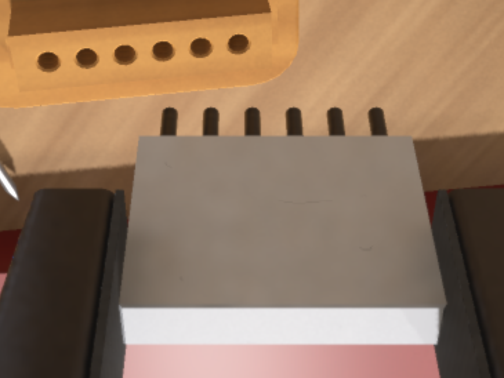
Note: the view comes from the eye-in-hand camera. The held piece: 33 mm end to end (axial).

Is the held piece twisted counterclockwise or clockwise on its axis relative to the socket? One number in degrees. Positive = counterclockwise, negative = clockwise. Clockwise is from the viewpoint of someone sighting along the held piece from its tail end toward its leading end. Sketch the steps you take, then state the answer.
Across its leading end, its midline runs from [164, 113] to [381, 113]
Matched to the socket, that would run from [164, 116] to [381, 110]
So it's rolled about 2° clockwise
=> -2
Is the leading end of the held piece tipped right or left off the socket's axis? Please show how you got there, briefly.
Leading end at [272, 113]
30 mm back along its center line: [281, 305]
If it were straight, that would be at [314, 299]
The difference has a component of 34.0 px left
At about 10.03 px/mm, that's 34.0 / 10.03 = 3.4 mm
Its tail end leans asin(3.4 / 30) = 7° that way, so its leading end points right
=> right
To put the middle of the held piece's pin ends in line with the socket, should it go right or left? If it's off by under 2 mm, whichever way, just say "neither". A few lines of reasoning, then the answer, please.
Leading end at [272, 113], socket at [143, 52]
Gap along the axis ≈ 14.4 mm
Pushed straight in, it lands at [258, 47]
Its miss has a component of 113.6 px right
Scale that way ≈ 7.46 px/mm
Offset = 113.6 / 7.46 = 15.2 mm
=> left
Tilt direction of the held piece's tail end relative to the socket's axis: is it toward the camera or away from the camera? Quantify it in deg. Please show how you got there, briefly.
Leading end at [272, 113]
30 mm back along its center line: [281, 305]
If it were straight, that would be at [314, 299]
The difference has a component of 2.8 px away from the camera
At about 6.63 px/mm, that's 2.8 / 6.63 = 0.4 mm
Its tail end leans asin(0.4 / 30) = 1° that way, so its leading end points toward the camera
=> away, 1°
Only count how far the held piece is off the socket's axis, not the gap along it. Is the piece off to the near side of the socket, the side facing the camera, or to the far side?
far
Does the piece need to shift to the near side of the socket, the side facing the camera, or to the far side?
near
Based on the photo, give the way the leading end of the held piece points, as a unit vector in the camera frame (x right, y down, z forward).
[0.00, -0.62, 0.78]
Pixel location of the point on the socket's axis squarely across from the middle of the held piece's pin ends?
[148, 119]
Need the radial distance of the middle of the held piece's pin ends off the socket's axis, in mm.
15.3 mm
